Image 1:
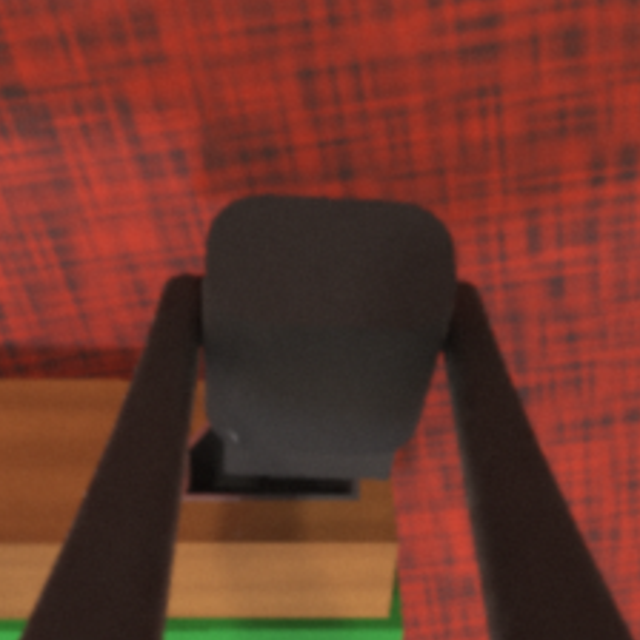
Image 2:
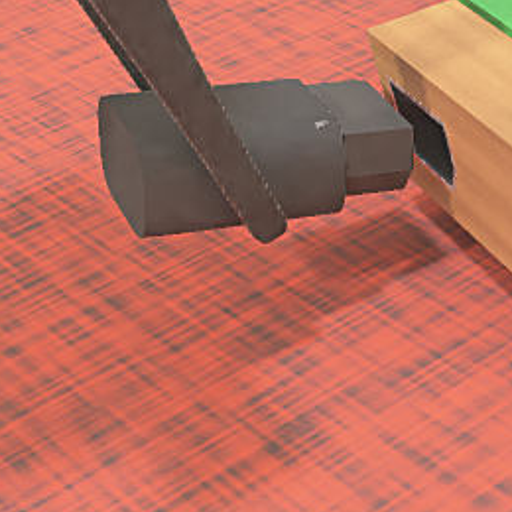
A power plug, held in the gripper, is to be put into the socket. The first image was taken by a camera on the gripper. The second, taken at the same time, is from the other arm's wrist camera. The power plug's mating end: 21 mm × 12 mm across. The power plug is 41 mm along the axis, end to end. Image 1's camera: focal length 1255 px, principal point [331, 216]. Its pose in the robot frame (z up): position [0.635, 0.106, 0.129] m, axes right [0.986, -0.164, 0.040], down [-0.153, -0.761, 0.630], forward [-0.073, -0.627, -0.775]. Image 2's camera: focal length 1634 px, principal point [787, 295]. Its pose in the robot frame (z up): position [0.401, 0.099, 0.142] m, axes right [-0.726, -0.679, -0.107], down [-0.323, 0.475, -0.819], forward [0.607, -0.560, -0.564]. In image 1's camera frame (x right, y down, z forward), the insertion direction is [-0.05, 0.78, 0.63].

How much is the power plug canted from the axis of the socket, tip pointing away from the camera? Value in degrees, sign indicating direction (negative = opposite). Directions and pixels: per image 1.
15
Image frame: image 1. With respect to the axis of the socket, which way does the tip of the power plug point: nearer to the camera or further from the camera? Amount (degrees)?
further, 15 degrees
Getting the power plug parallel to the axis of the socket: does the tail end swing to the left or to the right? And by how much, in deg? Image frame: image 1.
left, 2 degrees
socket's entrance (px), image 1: [270, 457]
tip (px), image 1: [307, 435]
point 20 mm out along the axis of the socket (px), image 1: [273, 349]
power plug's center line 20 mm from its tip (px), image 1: [317, 360]
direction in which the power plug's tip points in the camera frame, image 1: [-0.08, 0.58, 0.81]
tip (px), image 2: [389, 137]
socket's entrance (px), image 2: [424, 137]
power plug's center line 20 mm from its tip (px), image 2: [265, 150]
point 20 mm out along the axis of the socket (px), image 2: [307, 182]
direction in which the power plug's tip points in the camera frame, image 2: [0.83, -0.16, 0.54]
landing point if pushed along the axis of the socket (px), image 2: [413, 127]
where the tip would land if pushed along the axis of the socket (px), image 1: [305, 456]
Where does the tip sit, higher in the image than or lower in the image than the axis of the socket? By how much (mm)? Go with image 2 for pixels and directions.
higher, 2.1 mm
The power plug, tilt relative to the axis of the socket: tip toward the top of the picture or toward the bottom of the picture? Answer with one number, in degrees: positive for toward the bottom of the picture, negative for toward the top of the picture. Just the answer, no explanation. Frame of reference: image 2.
14
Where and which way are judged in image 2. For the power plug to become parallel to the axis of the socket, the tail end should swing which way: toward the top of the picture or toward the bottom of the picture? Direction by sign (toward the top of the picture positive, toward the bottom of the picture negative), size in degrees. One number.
-14
